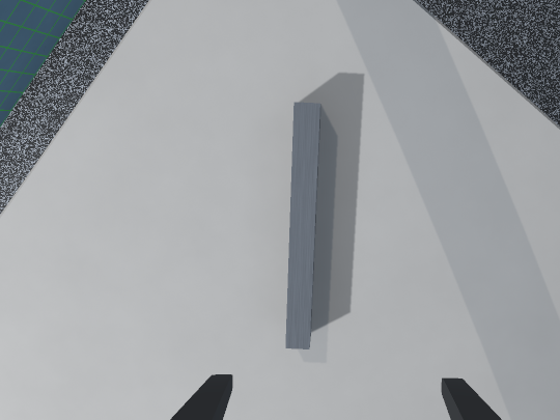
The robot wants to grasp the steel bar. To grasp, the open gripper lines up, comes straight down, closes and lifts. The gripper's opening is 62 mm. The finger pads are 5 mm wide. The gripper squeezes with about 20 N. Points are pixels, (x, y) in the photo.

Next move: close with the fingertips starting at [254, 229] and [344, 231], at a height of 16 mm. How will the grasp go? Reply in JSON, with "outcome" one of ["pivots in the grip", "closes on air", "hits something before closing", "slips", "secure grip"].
{"outcome": "secure grip"}
